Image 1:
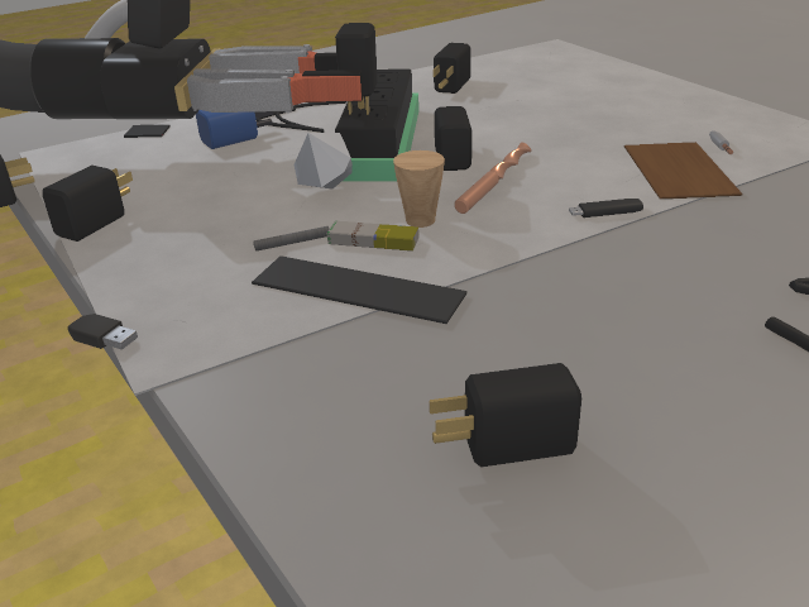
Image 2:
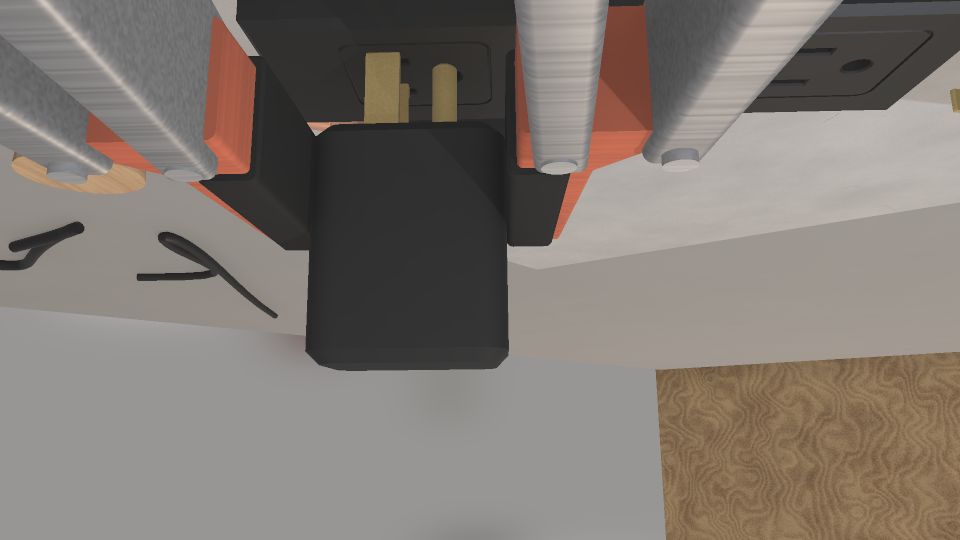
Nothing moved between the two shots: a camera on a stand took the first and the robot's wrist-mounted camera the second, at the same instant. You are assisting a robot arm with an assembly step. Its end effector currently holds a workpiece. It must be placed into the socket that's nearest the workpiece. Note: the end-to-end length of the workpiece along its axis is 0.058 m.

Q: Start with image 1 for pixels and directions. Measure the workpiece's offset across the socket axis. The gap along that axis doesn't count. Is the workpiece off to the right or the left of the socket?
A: It's off to the left.
